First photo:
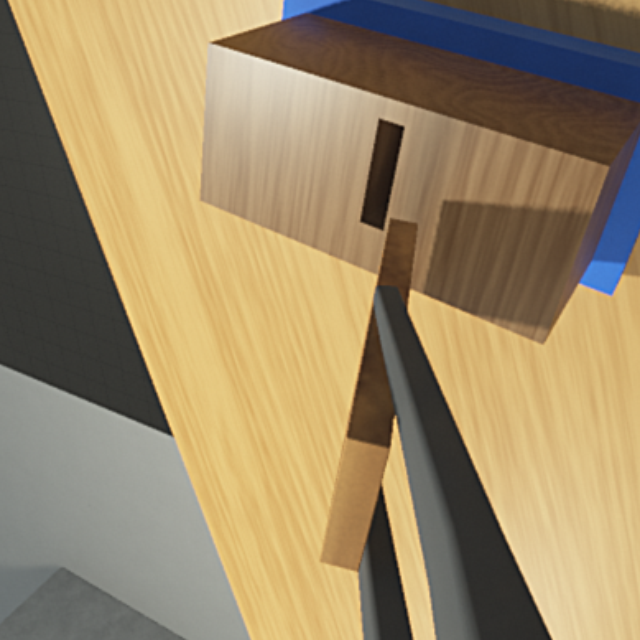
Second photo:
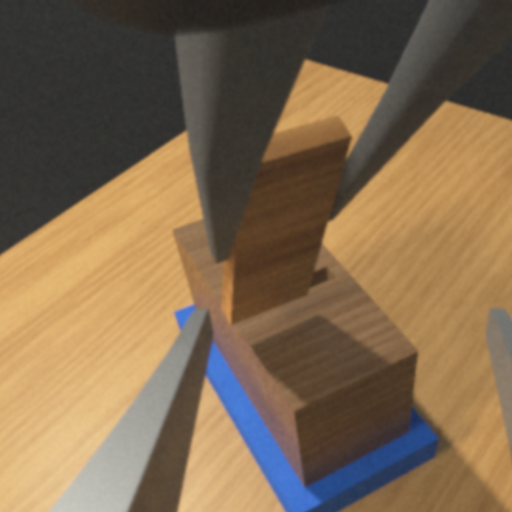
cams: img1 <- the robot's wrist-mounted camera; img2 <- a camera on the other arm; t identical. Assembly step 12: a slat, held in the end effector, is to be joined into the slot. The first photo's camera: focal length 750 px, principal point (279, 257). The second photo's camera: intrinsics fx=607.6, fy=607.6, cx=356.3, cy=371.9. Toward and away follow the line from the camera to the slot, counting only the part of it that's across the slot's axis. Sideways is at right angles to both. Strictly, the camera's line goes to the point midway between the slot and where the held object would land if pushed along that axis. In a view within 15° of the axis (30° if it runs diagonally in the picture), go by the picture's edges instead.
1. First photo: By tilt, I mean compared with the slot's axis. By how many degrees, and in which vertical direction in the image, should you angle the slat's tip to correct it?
16° down
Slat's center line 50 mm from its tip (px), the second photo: (280, 205)
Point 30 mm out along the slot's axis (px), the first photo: (317, 223)
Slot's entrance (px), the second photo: (297, 285)

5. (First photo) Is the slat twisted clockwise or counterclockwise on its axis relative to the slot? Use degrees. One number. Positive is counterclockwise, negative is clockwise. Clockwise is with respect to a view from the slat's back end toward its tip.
0
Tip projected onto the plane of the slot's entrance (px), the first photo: (411, 253)
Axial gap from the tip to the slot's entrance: 1.04 cm
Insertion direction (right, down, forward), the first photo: [0.54, -0.40, 0.74]
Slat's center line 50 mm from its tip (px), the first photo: (368, 412)

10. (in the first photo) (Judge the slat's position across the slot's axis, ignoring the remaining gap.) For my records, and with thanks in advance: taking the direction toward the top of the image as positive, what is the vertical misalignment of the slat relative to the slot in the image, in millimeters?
-18.7 mm

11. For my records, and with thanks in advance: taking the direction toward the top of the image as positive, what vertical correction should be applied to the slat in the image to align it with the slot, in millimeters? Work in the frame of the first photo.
+18.7 mm
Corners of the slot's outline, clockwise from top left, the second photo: (258, 294), (326, 266), (336, 277), (266, 306)
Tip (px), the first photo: (392, 271)
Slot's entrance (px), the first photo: (381, 176)

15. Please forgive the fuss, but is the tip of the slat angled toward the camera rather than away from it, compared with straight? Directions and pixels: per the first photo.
No

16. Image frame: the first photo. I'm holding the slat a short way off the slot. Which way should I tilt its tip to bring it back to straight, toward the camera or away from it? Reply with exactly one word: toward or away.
toward
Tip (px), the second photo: (265, 301)
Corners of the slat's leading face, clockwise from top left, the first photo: (389, 217), (418, 223), (394, 322), (368, 316)
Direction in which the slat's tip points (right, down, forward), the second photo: [-0.21, 0.37, 0.91]
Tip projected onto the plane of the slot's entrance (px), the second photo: (269, 324)

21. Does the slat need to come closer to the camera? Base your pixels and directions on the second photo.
No.
